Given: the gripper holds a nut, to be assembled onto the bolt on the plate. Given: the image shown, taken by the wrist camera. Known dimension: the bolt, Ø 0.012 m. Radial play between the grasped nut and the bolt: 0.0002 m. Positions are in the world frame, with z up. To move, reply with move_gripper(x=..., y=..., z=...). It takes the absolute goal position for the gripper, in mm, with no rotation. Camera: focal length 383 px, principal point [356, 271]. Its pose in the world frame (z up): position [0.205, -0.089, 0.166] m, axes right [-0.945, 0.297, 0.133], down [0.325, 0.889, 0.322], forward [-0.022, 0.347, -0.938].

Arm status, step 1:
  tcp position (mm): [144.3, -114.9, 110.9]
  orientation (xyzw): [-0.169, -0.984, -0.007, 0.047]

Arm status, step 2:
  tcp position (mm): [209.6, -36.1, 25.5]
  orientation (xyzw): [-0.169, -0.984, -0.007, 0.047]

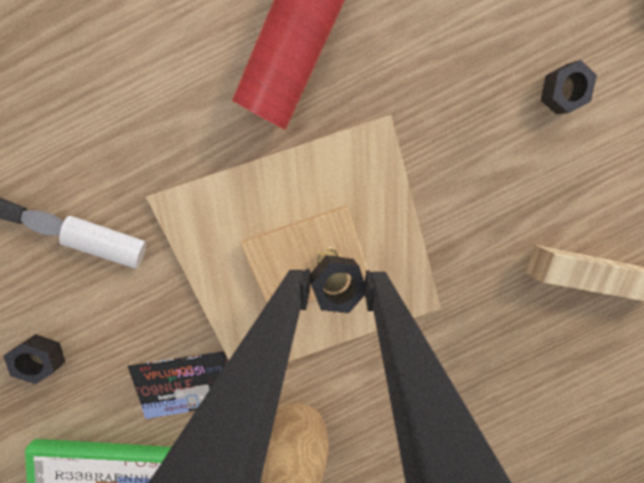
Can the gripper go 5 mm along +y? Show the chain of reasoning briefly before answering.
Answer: Now at [209.6, -36.1, 25.5]
Move by [0.0, 5.0, 0.0]
x: 209.6 + 0.0 = 209.6
y: -36.1 + 5.0 = -31.1
z: 25.5 + 0.0 = 25.5
Answer: move_gripper(x=209.6, y=-31.1, z=25.5)

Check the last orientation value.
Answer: [-0.169, -0.984, -0.007, 0.047]

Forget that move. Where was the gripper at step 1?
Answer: [144.3, -114.9, 110.9]

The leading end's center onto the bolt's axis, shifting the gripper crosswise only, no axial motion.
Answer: move_gripper(x=210.4, y=-34.9, z=25.5)
